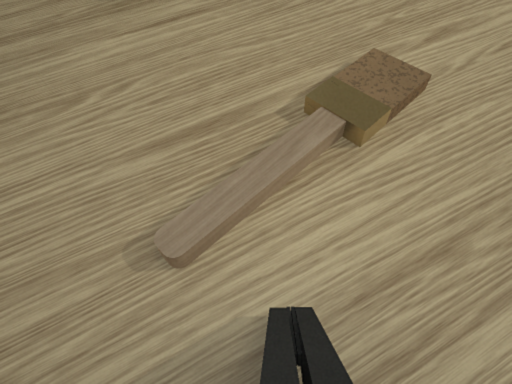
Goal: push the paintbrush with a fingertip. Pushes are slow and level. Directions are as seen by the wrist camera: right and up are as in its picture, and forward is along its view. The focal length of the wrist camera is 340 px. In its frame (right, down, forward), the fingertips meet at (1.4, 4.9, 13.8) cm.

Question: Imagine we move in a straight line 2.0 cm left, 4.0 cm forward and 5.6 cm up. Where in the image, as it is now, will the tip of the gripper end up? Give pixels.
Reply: (244, 177)

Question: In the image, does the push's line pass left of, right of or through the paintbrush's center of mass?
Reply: Left of it

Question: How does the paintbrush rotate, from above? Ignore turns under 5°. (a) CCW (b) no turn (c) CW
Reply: c

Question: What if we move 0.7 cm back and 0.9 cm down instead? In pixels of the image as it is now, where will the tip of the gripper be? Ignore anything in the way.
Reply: (292, 342)
